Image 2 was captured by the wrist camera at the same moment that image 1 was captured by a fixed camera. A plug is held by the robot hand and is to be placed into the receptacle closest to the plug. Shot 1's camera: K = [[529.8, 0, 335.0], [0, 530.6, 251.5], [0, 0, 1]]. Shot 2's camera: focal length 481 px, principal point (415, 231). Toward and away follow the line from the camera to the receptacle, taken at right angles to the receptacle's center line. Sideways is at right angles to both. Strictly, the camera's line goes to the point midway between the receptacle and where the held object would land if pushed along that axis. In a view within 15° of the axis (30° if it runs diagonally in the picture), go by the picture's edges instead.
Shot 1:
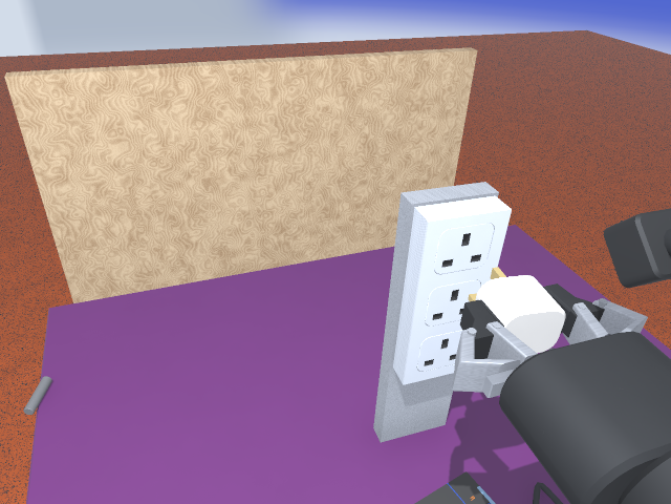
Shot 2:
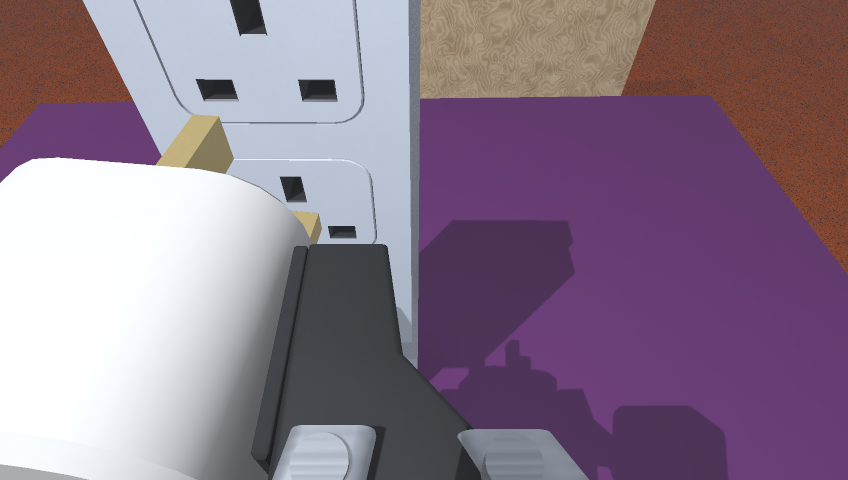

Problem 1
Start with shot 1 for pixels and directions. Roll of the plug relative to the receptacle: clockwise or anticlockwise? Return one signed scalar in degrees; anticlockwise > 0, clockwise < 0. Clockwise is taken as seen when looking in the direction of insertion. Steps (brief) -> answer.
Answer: Across its tip, its midline runs from (470, 284) to (512, 279)
Matched to the receptacle, that would run from (470, 284) to (512, 279)
So it's rolled about 0°
=> 0
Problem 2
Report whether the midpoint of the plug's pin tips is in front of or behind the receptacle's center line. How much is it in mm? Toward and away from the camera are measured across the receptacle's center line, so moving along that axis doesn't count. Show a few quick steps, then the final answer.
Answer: Shot 1: tip at (491, 282), receptacle at (464, 249)
Shot 2: tip at (229, 172), receptacle at (257, 49)
Let g be the gap along the axis, d the offset away from shot 1's camera, and s the offset to the right in shot 1
s ≈ -1.9 mm
In shot 1 it looks 26.5 mm out along the axis: 0.73 g + 0.69 d = 26.5
In shot 2 it looks 3.7 mm across the axis (right is positive): 0.98 d + 0.22 s = 3.7
Solving: g = 32.3 mm, d = 4.2 mm
=> behind, 4.2 mm
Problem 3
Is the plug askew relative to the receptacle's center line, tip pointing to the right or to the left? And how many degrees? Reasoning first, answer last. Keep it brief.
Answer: Tip at (491, 282)
30 mm back along its center line: (514, 312)
If it were straight, that would be at (519, 311)
The difference has a component of 3.8 px to the left
At about 1.74 px/mm, that's 3.8 / 1.74 = 2.2 mm
Its rear end leans asin(2.2 / 30) = 4° that way, so its tip points to the right
=> right, 4 degrees
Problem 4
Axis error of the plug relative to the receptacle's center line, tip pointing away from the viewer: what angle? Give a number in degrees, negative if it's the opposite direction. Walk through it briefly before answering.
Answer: If it were straight, the plug would be seen about 51° from end-on
It's seen about 46° from end-on
Its rear end leans 51 - 46 = 5° toward the viewer, so its tip points away from the viewer
=> 5
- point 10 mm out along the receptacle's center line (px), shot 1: (471, 257)
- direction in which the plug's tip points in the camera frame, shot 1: [-0.21, -0.54, 0.81]
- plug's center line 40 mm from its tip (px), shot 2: (94, 409)
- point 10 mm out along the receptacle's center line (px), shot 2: (245, 76)
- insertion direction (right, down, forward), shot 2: [0.01, -0.75, 0.66]
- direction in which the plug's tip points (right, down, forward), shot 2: [0.12, -0.74, 0.66]
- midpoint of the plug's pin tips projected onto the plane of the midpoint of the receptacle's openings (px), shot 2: (269, 69)
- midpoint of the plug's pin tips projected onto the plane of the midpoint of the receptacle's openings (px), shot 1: (465, 254)
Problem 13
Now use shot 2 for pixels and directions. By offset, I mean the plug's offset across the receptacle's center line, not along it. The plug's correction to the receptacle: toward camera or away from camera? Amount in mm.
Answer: Toward camera, 2.9 mm.
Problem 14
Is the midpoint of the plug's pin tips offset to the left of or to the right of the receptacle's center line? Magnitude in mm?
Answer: right, 3.6 mm
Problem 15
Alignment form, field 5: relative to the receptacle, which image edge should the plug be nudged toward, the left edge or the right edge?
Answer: Left edge
